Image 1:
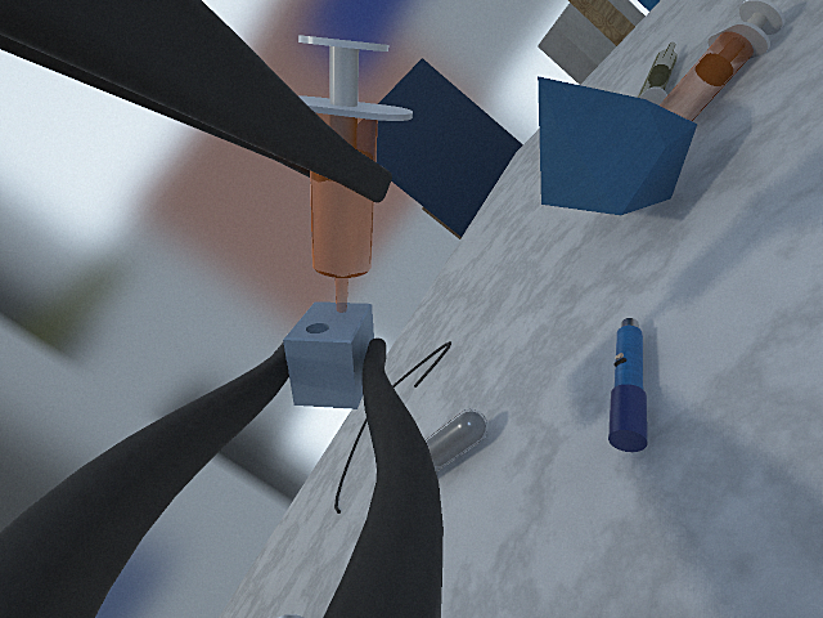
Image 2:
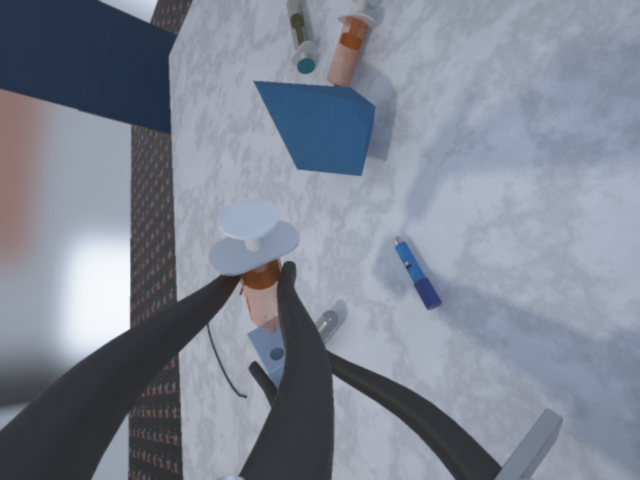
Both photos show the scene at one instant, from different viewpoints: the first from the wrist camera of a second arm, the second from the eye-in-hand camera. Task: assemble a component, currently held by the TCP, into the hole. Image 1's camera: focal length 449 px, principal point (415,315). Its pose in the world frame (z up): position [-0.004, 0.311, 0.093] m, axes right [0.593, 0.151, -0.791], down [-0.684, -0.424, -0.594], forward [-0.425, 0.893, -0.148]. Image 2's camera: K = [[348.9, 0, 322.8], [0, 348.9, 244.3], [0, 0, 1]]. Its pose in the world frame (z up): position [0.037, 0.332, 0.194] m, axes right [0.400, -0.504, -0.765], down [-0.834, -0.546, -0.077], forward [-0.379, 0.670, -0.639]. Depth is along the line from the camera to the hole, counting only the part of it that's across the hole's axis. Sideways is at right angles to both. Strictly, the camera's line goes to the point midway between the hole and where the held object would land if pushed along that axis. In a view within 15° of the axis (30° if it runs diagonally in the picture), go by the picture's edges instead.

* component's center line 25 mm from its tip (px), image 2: (266,302)
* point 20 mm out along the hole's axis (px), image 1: (310,268)
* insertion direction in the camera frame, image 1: [0.02, 0.90, 0.43]
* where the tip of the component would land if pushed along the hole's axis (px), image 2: (272,330)
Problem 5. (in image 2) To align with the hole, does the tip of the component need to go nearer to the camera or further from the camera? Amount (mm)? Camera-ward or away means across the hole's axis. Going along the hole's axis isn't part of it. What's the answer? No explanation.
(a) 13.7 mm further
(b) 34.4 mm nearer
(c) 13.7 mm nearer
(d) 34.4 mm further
c
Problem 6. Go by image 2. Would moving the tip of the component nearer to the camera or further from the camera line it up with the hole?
nearer
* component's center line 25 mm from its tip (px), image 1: (342,241)
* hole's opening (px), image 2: (277,353)
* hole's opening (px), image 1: (317,328)
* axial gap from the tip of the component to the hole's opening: 0.4 mm
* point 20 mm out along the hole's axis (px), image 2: (266,332)
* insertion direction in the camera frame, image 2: [0.16, 0.70, 0.69]
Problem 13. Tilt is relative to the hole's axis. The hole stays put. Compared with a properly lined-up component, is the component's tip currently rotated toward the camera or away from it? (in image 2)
The tip is rotated 4° away from the camera.
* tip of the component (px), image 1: (341,309)
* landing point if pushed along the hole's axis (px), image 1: (341,311)
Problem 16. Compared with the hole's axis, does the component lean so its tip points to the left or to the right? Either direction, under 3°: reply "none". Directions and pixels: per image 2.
left
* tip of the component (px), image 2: (272,330)
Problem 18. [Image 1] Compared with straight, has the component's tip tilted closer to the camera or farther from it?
Farther from the camera.
